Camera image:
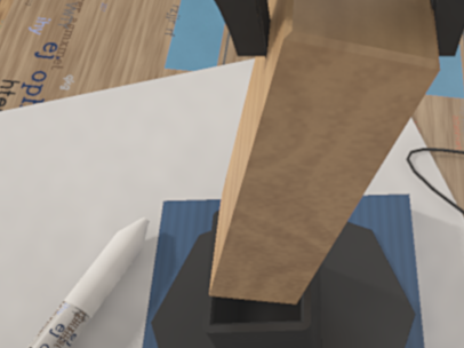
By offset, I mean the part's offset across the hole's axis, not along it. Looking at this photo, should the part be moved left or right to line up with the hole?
It should be moved left.
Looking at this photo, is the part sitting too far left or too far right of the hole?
It's sitting too far right.
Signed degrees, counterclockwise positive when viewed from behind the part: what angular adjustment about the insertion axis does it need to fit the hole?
+1.8
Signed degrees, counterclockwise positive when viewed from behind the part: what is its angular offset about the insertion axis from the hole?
-1.8
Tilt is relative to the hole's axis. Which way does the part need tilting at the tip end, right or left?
Right
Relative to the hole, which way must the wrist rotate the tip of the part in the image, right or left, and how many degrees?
Right, 15.6 degrees
